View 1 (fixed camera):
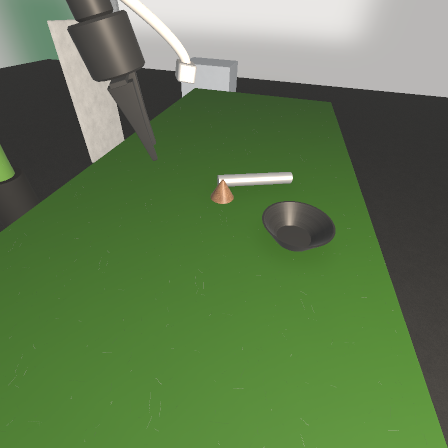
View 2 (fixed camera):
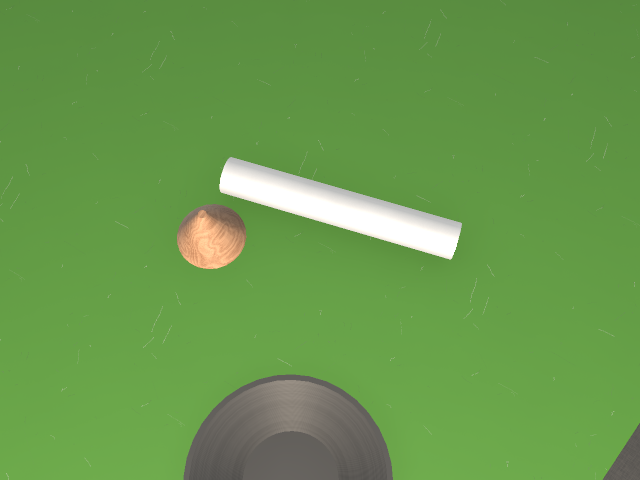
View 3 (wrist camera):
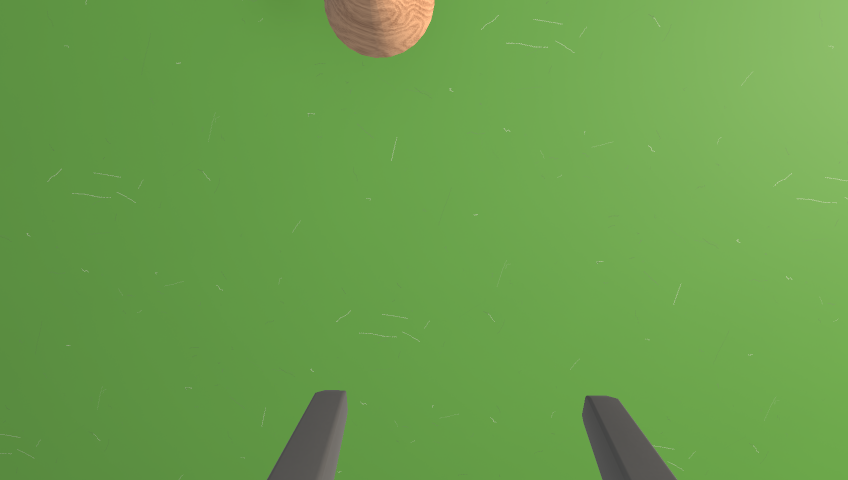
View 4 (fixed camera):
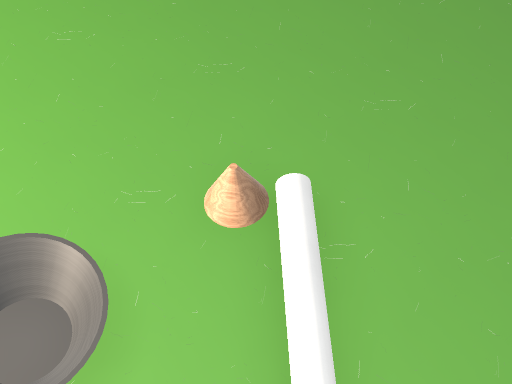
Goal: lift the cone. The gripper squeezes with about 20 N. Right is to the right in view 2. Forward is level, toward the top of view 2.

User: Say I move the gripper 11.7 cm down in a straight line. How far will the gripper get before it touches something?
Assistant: All the way
